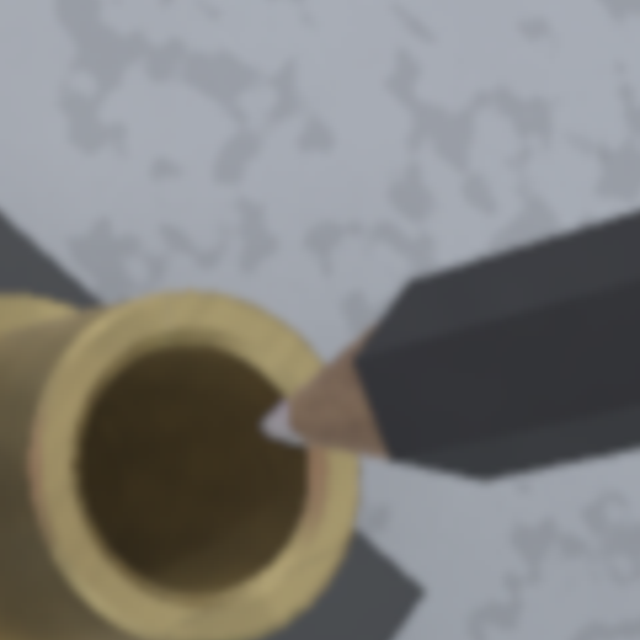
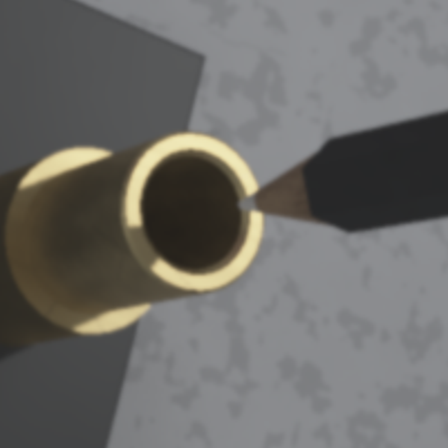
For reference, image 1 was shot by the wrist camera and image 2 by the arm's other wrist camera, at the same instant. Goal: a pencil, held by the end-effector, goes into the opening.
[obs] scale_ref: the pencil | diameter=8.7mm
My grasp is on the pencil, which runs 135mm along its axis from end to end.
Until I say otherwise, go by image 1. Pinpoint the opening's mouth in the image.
(201, 467)
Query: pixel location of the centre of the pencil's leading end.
(273, 425)
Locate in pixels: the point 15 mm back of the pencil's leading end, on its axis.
(439, 382)
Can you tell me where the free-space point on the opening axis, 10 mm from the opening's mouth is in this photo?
(294, 453)
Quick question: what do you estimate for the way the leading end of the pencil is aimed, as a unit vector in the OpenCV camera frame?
[-0.33, 0.21, 0.92]
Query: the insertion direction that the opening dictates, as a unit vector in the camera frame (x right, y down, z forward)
[-0.30, 0.17, 0.94]
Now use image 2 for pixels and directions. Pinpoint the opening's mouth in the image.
(195, 211)
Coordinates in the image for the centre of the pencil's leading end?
(242, 205)
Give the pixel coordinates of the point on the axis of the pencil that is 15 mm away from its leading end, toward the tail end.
(335, 186)
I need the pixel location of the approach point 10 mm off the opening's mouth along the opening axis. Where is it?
(247, 197)
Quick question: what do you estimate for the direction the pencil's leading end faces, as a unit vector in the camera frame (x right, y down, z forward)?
[-0.55, 0.19, 0.81]
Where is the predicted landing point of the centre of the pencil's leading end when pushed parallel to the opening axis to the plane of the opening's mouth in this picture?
(210, 213)
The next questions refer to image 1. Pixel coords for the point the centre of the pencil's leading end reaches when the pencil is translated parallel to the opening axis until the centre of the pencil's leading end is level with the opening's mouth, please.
(215, 435)
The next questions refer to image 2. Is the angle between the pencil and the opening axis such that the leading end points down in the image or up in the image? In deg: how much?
2° up
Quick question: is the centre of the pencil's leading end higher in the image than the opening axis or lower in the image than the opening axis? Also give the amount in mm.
0.6 mm lower
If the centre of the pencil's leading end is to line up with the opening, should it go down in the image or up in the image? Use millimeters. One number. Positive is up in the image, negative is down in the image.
0.6
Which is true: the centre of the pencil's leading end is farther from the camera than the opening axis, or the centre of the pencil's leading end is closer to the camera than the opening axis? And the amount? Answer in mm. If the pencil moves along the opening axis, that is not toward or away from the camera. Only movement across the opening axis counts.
1.6 mm farther
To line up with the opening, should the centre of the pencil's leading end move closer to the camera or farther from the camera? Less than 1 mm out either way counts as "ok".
closer
